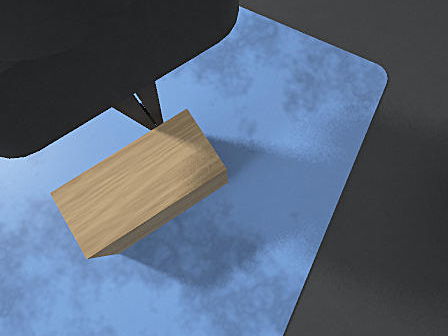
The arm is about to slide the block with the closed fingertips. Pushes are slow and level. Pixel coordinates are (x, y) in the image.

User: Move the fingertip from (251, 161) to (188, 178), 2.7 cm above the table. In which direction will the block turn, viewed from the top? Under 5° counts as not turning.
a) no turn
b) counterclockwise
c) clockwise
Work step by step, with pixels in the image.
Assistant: In the image, it goes mostly left.
The center of mass is at (150, 187).
The push's line passes through the center of mass.
Pushing left, through the center of mass, slides it with almost no turn.
Answer: a
